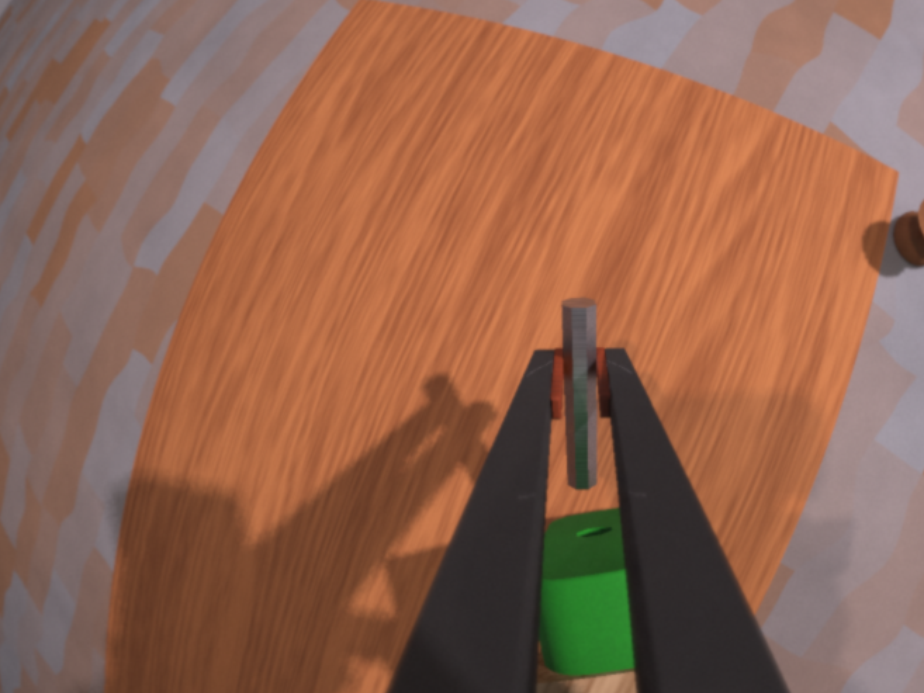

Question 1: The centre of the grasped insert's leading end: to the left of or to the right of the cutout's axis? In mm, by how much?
Left, 1 mm
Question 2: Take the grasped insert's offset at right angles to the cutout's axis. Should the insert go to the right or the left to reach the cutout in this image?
The right
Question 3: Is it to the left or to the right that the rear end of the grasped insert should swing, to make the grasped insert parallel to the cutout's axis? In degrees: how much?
Left, 7 degrees
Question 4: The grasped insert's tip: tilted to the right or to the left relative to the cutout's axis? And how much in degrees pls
Left, 7 degrees
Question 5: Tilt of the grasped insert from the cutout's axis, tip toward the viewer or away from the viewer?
Away
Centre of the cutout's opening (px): (594, 531)
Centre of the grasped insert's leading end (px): (582, 481)
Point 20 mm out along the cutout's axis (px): (580, 450)
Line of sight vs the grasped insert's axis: 53 degrees
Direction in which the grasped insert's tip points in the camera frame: [0.02, 0.94, 0.33]
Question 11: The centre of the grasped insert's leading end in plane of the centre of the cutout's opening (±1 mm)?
No
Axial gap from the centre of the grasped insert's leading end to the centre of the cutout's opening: 13 mm
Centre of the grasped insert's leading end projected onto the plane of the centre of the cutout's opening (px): (591, 531)
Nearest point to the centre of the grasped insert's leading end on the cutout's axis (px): (585, 480)
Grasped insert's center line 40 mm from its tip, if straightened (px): (554, 317)
